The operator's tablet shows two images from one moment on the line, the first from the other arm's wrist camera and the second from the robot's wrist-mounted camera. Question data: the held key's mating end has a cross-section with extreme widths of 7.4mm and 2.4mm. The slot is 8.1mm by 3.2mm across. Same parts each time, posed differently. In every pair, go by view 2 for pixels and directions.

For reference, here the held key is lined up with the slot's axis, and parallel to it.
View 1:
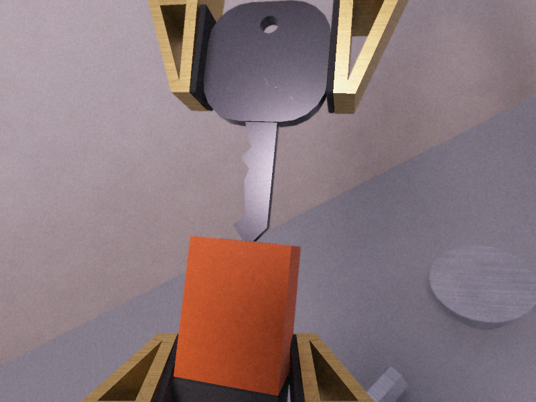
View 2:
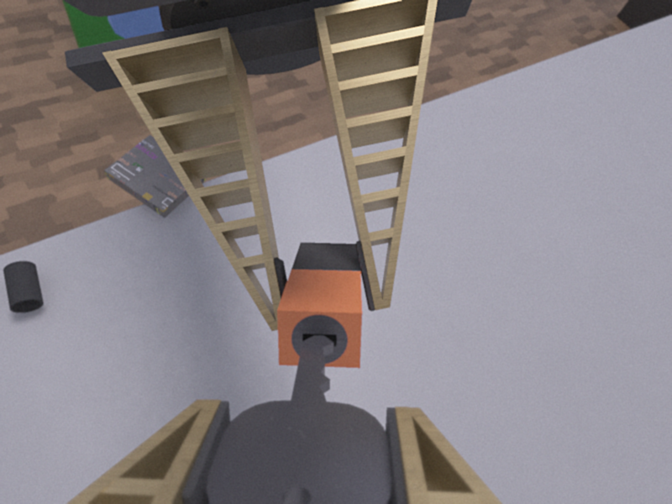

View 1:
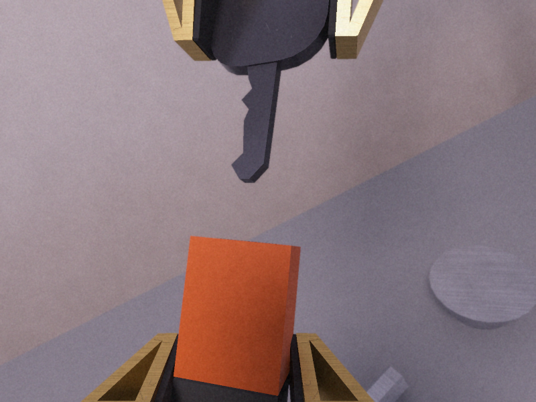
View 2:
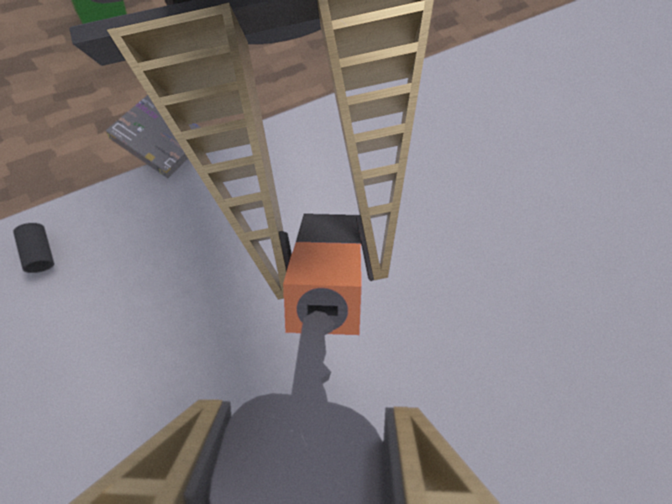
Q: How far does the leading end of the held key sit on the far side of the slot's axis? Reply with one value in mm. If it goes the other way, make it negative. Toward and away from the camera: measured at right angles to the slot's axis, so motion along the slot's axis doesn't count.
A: -5.8
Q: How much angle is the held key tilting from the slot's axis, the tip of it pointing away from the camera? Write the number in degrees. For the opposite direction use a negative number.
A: -7
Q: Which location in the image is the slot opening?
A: [322, 310]
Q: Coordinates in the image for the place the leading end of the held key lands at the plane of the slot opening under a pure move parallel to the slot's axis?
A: [322, 290]

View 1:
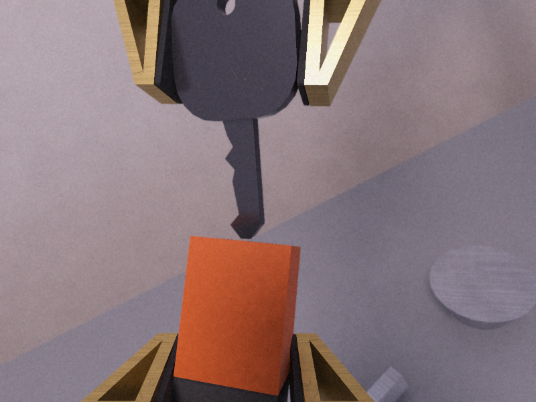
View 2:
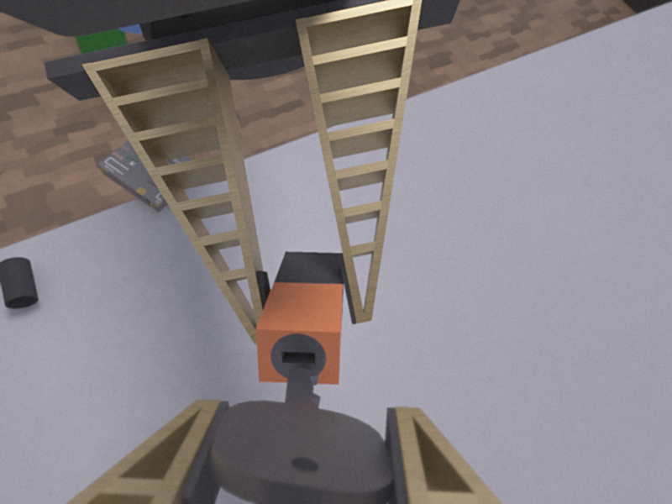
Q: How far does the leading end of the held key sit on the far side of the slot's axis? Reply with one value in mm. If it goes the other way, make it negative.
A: 3.5
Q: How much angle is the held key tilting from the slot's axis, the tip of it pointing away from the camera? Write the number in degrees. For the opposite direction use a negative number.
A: 19
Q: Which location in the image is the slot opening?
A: [298, 357]
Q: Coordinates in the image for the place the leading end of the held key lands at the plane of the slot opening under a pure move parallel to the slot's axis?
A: [304, 371]
